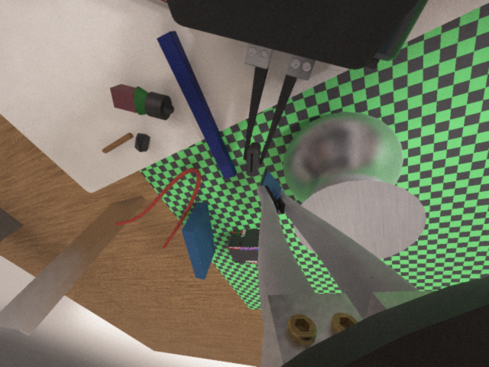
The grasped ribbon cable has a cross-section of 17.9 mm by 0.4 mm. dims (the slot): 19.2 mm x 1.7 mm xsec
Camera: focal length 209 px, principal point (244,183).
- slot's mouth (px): (251,163)
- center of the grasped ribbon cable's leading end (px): (261,177)
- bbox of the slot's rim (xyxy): [250, 153, 252, 172]
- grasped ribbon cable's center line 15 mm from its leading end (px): (265,183)
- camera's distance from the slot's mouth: 19.6 cm
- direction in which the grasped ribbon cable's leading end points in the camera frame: [-0.08, -0.30, 0.95]
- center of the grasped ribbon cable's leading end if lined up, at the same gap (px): (245,176)
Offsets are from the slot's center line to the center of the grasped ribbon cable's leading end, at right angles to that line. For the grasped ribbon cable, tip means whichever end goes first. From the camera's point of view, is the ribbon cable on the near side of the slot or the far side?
The near side.
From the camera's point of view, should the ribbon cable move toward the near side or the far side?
Toward the far side.
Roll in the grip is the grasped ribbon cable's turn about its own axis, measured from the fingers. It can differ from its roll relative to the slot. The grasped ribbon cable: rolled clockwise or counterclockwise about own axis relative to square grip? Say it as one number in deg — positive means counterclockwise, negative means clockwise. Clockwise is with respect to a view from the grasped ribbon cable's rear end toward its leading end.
-16
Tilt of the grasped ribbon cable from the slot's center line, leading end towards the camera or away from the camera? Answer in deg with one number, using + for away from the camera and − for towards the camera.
16
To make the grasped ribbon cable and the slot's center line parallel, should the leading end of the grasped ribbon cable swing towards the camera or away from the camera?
towards
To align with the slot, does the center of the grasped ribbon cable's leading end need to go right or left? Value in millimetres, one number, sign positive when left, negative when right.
13
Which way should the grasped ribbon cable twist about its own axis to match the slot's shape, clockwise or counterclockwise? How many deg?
counterclockwise, 16°
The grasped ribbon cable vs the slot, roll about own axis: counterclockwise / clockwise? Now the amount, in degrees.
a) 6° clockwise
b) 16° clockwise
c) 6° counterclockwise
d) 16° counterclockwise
b
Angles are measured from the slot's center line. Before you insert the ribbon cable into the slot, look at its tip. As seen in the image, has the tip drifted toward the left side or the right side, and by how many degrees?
The left side, 12 degrees
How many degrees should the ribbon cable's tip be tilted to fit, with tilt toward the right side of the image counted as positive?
12°
